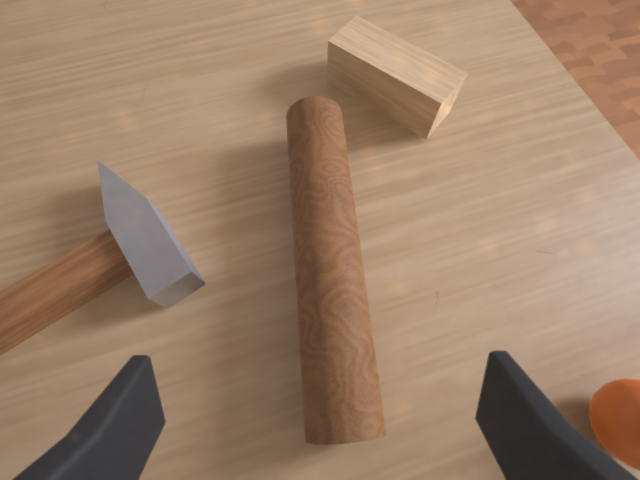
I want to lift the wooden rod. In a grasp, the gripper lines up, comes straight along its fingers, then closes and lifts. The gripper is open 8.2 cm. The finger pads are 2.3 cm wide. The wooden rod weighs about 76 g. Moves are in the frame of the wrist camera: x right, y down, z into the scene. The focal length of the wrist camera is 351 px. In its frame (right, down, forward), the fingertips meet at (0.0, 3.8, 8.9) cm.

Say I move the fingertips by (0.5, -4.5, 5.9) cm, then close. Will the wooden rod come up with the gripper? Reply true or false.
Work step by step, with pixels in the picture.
Open fingertips: (235, 224) and (429, 222)
Their height above the table: 3.9 cm
Way in: clear.
The fingers overlap it by 0.1 cm from their tips.
They meet a corner or a slope.
That's too steep for friction to hold.
Answer: false
